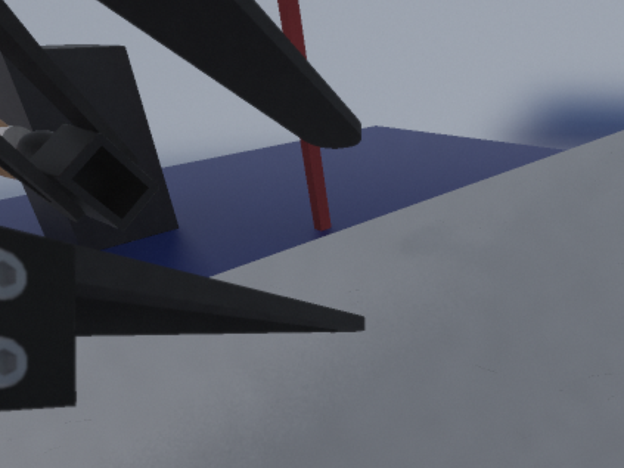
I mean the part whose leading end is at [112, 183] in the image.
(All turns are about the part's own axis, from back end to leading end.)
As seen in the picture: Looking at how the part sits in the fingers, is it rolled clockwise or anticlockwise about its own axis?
anticlockwise
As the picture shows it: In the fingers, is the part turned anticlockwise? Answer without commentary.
yes
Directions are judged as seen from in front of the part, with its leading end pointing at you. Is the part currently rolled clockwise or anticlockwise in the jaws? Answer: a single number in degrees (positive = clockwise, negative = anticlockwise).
-5
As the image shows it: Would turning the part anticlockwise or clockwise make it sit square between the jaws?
clockwise
